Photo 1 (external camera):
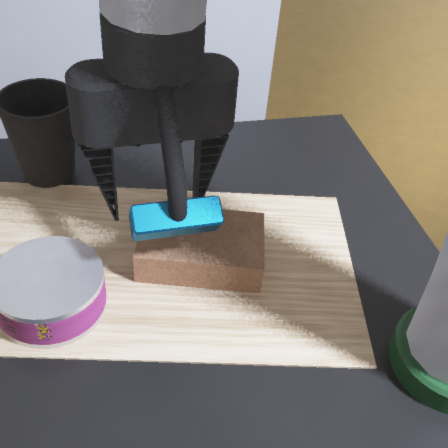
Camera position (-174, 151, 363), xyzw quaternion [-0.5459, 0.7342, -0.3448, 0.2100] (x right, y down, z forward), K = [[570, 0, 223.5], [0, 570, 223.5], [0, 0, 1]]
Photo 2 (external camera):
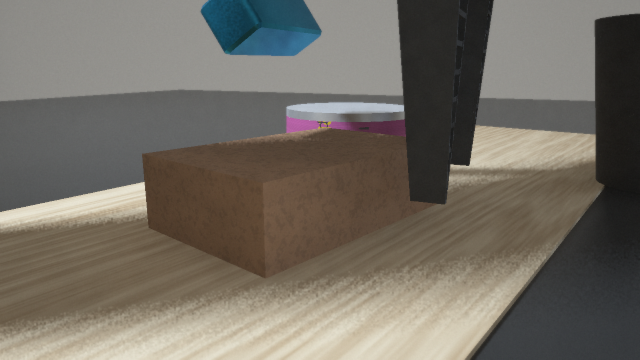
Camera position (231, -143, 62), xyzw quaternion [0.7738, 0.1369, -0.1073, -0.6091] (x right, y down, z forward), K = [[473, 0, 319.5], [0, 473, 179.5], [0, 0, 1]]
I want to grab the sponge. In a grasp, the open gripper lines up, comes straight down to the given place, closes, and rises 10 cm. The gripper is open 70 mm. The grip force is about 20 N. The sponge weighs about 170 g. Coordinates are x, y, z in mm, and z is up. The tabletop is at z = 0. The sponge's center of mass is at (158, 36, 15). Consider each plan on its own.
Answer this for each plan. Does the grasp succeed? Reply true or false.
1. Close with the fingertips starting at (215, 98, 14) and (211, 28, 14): false
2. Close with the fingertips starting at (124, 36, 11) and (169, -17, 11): false
